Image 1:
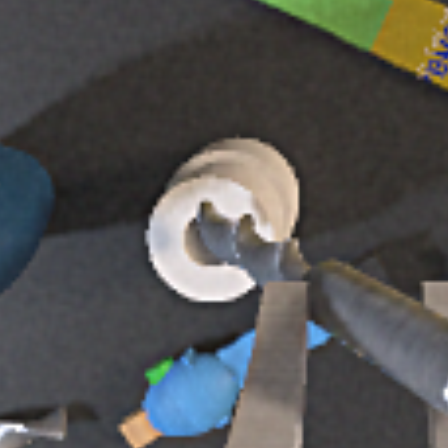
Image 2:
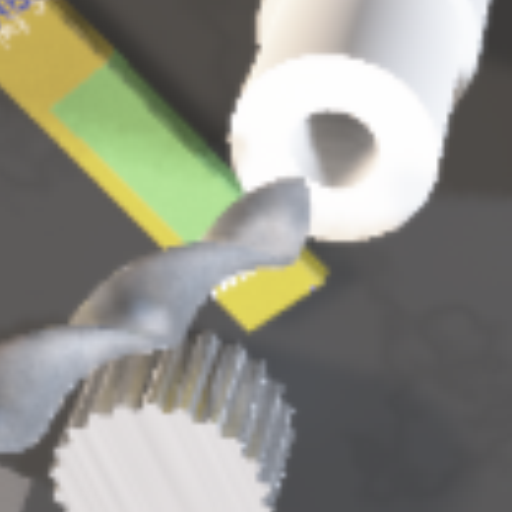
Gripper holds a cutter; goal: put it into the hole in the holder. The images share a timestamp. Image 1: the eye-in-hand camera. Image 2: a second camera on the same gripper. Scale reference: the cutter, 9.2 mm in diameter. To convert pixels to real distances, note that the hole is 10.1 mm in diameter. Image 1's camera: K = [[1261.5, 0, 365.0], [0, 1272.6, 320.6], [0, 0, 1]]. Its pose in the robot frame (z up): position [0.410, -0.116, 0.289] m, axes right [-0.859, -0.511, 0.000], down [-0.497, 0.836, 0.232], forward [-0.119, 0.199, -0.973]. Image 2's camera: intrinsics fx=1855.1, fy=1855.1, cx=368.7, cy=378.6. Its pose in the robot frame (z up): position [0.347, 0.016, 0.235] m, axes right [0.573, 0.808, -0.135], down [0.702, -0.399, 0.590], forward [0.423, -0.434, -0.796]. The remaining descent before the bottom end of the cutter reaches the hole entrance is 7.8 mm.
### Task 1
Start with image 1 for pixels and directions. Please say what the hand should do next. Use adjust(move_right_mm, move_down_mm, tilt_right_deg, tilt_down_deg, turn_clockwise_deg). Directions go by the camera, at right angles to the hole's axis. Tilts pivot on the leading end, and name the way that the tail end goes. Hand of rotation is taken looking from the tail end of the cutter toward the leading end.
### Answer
adjust(-1.4, 4.4, -22, -1, 0)
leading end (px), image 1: (212,223)
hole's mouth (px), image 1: (210,240)
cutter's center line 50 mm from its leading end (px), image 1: (304,278)
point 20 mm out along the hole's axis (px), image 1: (196,260)
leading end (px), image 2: (295,212)
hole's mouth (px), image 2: (333,151)
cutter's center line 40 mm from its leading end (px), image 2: (82,350)
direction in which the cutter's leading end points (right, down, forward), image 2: [0.46, -0.39, 0.80]
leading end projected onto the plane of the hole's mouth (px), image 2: (306,176)
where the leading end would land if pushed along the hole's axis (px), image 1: (217,216)
